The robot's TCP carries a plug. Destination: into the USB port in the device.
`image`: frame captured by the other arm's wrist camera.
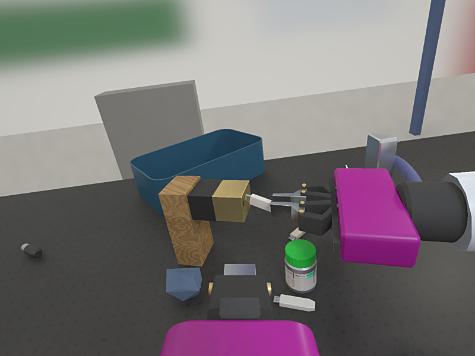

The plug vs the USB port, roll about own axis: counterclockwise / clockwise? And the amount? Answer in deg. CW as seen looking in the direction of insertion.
Unclear from this view: somewhere between 51 deg clockwise and 13 deg counterclockwise. I'd look again from closer, or from another side.
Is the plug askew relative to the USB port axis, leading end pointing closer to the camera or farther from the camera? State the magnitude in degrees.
Hard to tell from this view: somewhere between 10 deg closer and 24 deg farther. A closer look or another angle would help.
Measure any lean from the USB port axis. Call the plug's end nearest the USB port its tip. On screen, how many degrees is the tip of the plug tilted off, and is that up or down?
17°, up
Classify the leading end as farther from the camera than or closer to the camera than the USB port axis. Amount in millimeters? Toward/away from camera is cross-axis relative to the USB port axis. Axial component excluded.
Can't tell exactly from this view: probably between 14 mm closer and 5 mm farther. A closer look or another angle would help.
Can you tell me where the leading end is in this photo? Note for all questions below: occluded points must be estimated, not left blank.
[245, 196]
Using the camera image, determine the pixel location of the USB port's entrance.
[243, 203]
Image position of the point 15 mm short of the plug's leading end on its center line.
[257, 201]
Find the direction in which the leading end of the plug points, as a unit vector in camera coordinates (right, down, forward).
[-0.88, -0.29, 0.38]
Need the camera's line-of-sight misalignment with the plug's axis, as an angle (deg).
70
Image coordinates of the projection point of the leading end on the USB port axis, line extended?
[245, 203]
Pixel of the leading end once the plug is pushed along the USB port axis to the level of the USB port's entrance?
[243, 196]
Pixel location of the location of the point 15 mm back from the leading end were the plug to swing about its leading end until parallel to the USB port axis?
[258, 197]
